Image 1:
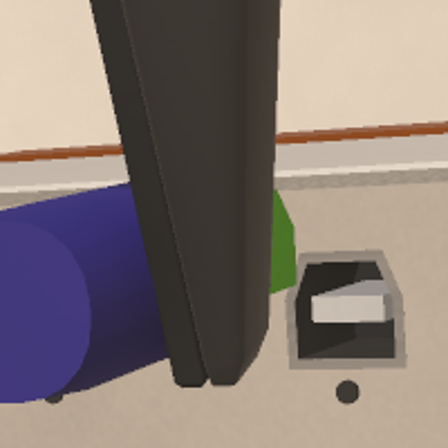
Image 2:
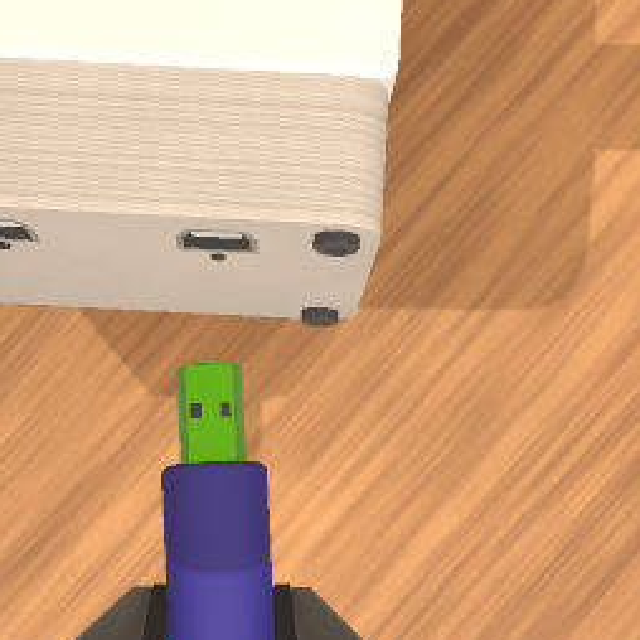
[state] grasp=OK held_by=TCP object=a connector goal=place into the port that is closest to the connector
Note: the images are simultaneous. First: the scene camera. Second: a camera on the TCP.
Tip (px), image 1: (245, 238)
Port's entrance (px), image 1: (343, 310)
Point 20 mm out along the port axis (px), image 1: (236, 345)
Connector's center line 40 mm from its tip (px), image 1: (21, 306)
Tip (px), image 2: (209, 368)
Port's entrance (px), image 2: (216, 241)
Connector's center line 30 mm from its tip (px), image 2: (220, 614)
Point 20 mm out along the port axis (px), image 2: (208, 396)
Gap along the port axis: 17.8 mm
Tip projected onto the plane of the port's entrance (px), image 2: (217, 223)
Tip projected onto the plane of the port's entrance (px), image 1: (340, 214)
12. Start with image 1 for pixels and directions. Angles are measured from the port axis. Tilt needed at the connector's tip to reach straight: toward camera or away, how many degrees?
Toward, 6°
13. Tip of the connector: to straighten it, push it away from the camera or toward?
Toward
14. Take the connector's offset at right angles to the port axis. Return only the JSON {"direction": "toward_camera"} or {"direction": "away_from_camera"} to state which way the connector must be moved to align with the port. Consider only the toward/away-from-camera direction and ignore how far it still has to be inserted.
{"direction": "away_from_camera"}
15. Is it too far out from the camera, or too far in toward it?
Too far in toward the camera, 2.0 mm.
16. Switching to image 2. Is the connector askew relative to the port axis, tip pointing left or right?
Left
